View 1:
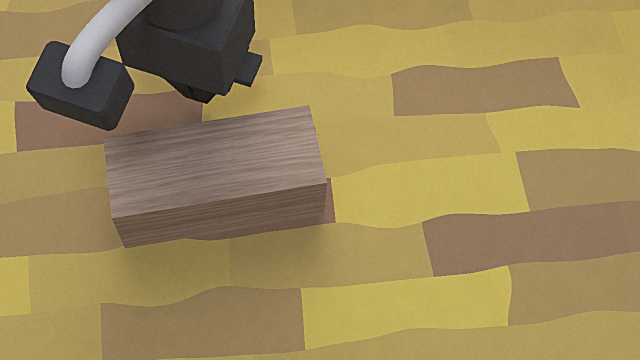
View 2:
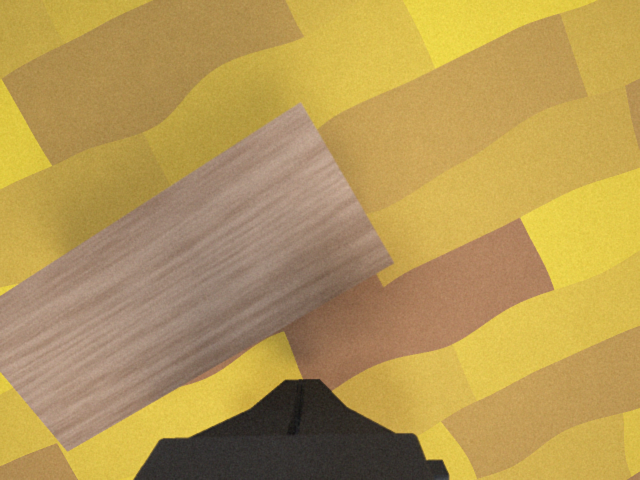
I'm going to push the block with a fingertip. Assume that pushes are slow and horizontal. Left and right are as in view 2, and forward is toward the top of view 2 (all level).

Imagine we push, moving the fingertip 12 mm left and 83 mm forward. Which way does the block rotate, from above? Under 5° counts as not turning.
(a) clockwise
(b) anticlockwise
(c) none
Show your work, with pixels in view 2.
The push goes from (302, 385) to (273, 205).
In view 2, it goes mostly up.
The center of mass is at (201, 273). Projected to the push's height, it's at (212, 265).
The push's line passes right of the center of mass.
Pushing up, right of the center of mass, turns it counterclockwise.
Answer: b
